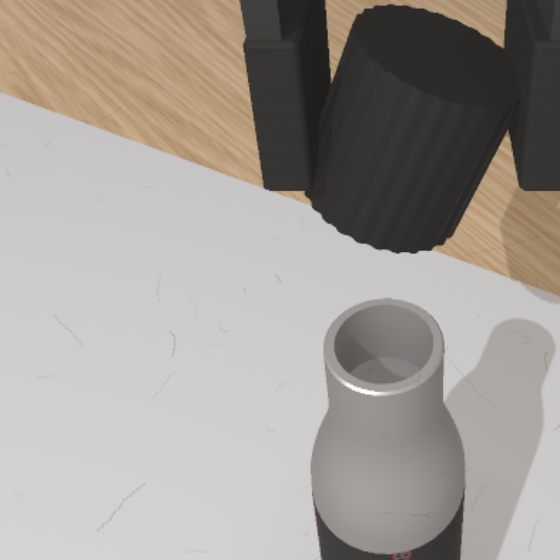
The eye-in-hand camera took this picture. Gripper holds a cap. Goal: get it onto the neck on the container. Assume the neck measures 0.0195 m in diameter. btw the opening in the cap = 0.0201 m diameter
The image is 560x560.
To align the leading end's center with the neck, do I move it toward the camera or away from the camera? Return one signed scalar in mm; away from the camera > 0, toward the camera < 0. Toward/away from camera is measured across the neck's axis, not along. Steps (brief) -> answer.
Leading end at [381, 192], neck at [383, 342]
Gap along the axis ≈ 26.4 mm
Pushed straight on, it lands at [385, 317]
Its miss has a component of 24.9 px away from the camera
Scale that way ≈ 4.77 px/mm
Offset = 24.9 / 4.77 = 5.2 mm
Answer: -5.2

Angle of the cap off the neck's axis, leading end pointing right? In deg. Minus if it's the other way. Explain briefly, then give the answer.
Leading end at [381, 192]
20 mm back along its center line: [429, 81]
If it were straight, that would be at [377, 73]
The difference has a component of 51.9 px right
At about 7.55 px/mm, that's 51.9 / 7.55 = 6.9 mm
Its rear end leans asin(6.9 / 20) = 20° that way, so its leading end points left
Answer: -20

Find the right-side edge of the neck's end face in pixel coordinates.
[444, 339]

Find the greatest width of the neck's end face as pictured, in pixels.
121 px

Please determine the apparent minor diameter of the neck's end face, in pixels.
96 px

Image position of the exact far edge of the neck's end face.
[382, 297]

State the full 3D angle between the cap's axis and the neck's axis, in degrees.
20°

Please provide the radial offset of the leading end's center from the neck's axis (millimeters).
5.2 mm
